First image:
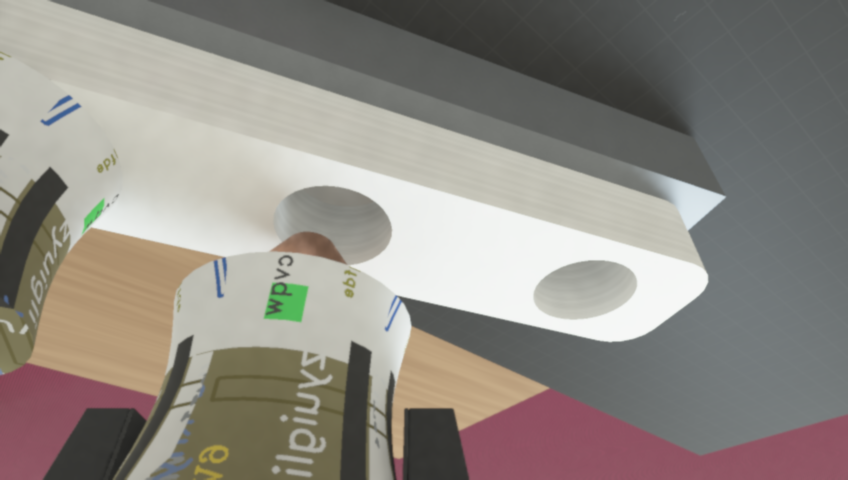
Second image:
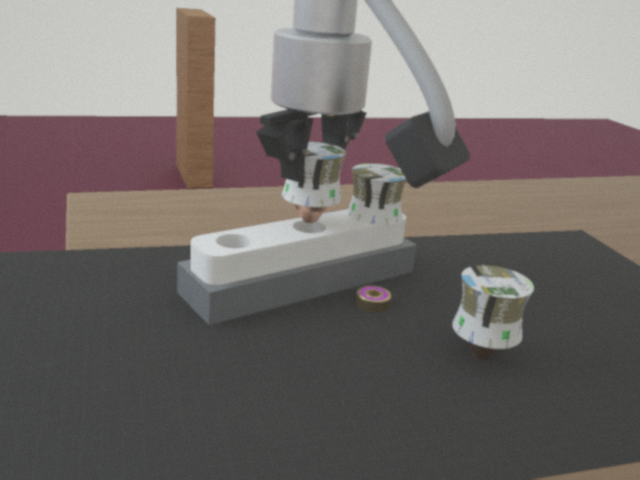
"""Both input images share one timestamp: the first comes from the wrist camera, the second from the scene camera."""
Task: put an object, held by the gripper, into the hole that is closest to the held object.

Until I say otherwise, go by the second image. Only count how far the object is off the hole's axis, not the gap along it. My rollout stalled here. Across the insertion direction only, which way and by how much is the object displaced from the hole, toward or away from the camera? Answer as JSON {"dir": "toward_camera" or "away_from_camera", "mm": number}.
{"dir": "away_from_camera", "mm": 6}
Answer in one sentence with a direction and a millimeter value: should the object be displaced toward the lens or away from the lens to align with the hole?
It should be displaced 6 mm toward the lens.
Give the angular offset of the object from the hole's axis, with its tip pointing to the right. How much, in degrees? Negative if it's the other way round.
0
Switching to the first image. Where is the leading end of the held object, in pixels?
(310, 247)
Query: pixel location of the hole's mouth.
(333, 229)
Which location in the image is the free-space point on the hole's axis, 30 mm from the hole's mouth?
(314, 351)
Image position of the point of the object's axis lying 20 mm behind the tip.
(296, 325)
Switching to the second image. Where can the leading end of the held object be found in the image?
(309, 220)
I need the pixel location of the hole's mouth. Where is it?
(309, 226)
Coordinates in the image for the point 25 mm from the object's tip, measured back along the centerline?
(312, 189)
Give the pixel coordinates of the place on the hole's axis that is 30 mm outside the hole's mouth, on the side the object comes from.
(312, 189)
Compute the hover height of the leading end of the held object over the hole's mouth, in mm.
2
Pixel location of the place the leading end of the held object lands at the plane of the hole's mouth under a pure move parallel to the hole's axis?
(309, 223)
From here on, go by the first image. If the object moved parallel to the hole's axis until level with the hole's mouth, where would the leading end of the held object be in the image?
(312, 239)
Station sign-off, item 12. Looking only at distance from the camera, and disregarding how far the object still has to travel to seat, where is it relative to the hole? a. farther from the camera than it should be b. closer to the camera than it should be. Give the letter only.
a
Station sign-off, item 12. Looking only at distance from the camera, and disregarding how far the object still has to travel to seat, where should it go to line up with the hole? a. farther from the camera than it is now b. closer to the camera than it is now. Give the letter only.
b
